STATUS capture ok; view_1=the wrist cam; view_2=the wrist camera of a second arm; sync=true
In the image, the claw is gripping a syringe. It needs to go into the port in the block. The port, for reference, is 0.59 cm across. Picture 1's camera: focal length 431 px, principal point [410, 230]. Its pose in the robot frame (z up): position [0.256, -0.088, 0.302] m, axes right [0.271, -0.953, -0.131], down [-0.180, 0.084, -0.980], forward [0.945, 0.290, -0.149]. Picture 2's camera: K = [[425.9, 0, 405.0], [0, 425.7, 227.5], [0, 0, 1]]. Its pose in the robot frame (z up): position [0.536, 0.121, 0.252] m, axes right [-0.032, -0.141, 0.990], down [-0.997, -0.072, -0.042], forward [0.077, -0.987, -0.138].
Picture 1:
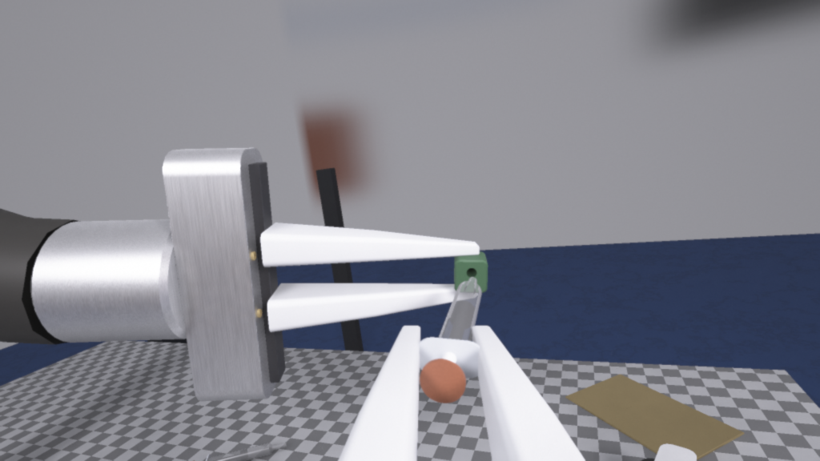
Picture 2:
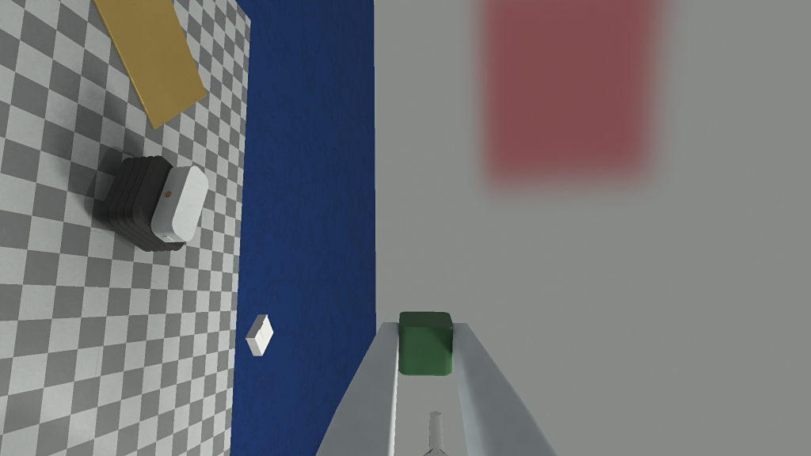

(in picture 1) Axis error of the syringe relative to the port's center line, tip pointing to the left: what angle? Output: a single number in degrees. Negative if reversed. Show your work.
Tip at [472, 281]
50 mm back along its center line: [461, 318]
If it were straight, that would be at [478, 321]
The difference has a component of 16.2 px to the left
At about 2.4 px/mm, that's 16.2 / 2.4 = 6.8 mm
Its back end leans asin(6.8 / 50) = 8° that way, so its tip points to the right
=> -8

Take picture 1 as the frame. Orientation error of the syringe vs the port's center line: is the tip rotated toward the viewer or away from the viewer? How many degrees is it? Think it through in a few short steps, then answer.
Tip at [472, 281]
50 mm back along its center line: [461, 318]
If it were straight, that would be at [478, 321]
The difference has a component of 4.6 px toward the viewer
At about 2.21 px/mm, that's 4.6 / 2.21 = 2.1 mm
Its back end leans asin(2.1 / 50) = 2° that way, so its tip points away from the viewer
=> Away, 2 degrees

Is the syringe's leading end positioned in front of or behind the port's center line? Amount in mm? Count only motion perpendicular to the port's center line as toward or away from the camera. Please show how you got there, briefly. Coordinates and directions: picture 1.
Picture 1: tip at [472, 281], port at [471, 272]
Picture 2: tip at [435, 413], port at [431, 365]
Let g be the gap along the axis, d the offset away from picture 1's camera, and s the offset to the right in picture 1
s ≈ 0.0 mm
In picture 1 it looks 4.4 mm out along the axis: 0.32 g + 0.95 d = 4.4
In picture 2 it looks 18.0 mm out along the axis: 0.92 g - 0.04 d - 0.4 s = 18.0
Solving: g = 19.5 mm, d = -1.9 mm
=> In front, 1.9 mm
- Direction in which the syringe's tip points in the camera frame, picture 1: [0.23, -0.20, 0.95]
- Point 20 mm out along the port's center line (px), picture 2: [430, 414]
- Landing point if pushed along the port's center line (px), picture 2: [436, 365]
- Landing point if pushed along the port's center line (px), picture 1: [471, 269]
